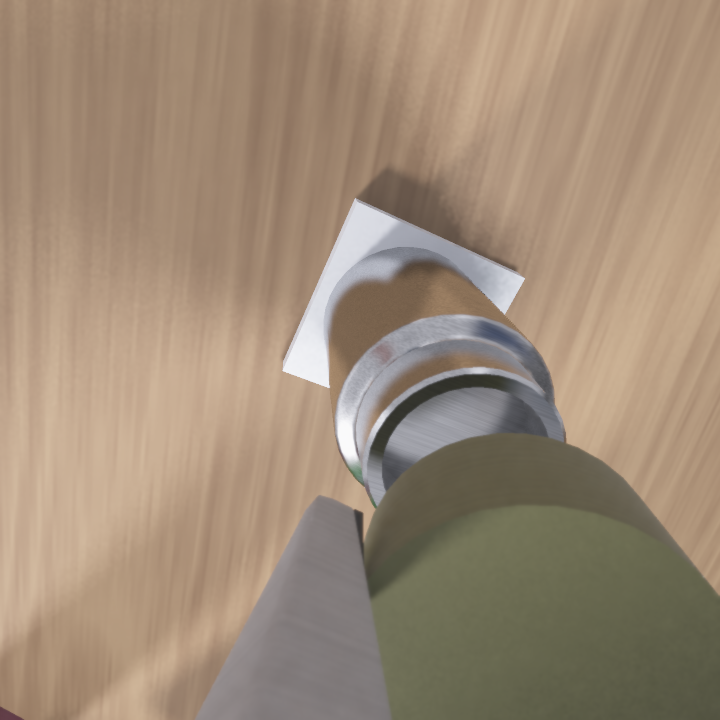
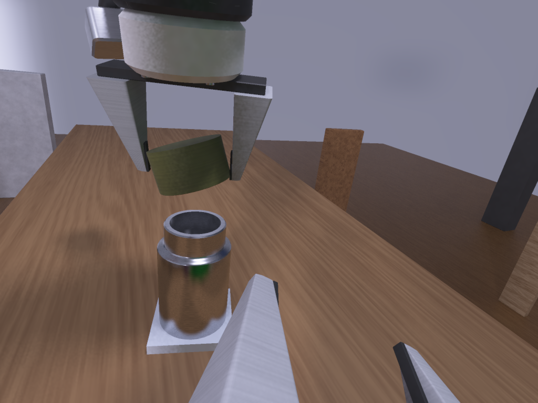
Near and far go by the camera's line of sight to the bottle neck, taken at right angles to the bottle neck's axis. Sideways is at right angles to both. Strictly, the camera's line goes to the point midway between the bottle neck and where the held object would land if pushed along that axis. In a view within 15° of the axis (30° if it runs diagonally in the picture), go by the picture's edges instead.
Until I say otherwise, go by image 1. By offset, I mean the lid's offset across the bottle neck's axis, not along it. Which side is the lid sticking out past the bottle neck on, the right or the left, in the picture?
left
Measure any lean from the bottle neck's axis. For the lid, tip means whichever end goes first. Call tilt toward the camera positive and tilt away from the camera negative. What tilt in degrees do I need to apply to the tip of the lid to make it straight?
+17°
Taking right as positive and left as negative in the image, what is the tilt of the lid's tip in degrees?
6°
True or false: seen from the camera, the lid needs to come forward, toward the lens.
True
